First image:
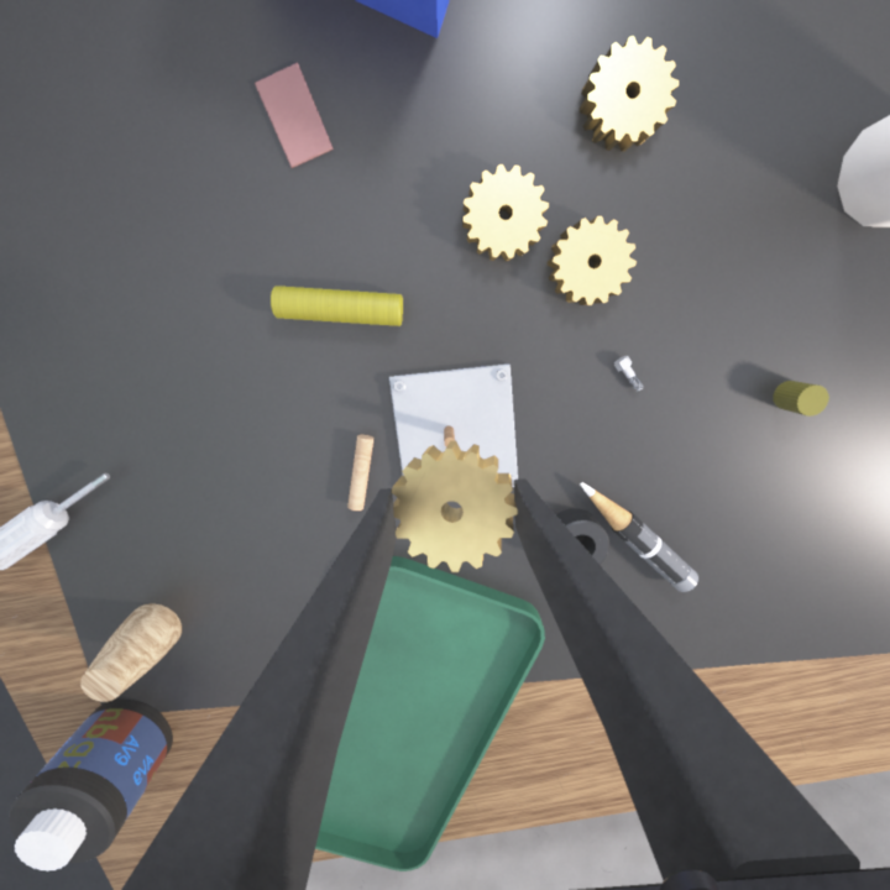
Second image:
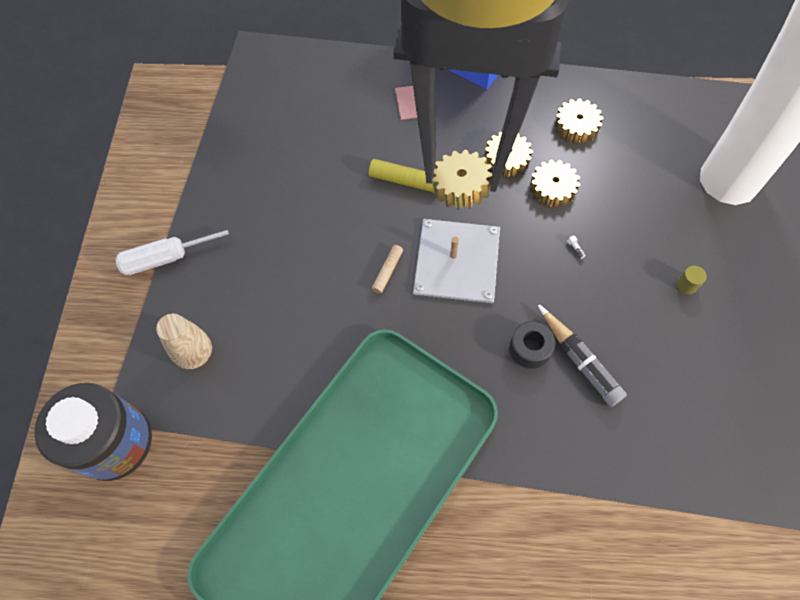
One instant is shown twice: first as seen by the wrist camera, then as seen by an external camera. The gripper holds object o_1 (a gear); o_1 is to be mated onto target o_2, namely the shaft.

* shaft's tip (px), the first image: (449, 443)
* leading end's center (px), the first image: (456, 498)
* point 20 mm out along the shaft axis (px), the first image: (450, 453)
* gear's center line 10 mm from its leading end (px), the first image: (453, 507)
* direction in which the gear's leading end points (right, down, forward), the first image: [0.11, -0.19, 0.98]
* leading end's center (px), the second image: (462, 186)
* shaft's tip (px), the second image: (455, 239)
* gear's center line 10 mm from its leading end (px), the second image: (461, 177)
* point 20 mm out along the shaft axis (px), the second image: (456, 227)
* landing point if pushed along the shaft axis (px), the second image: (456, 239)
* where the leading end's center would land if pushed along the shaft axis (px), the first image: (451, 443)
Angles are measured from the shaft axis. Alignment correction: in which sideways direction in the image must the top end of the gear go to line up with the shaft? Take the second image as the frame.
Right
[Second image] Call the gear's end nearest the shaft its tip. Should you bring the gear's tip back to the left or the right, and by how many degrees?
The left, 7.0°
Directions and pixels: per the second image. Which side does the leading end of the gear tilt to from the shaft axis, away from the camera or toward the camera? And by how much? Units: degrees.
4.9° toward
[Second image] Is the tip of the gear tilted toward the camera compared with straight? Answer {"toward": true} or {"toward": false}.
{"toward": true}
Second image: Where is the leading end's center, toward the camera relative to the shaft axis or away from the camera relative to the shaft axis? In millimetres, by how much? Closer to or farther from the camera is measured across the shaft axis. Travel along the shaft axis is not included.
0 mm
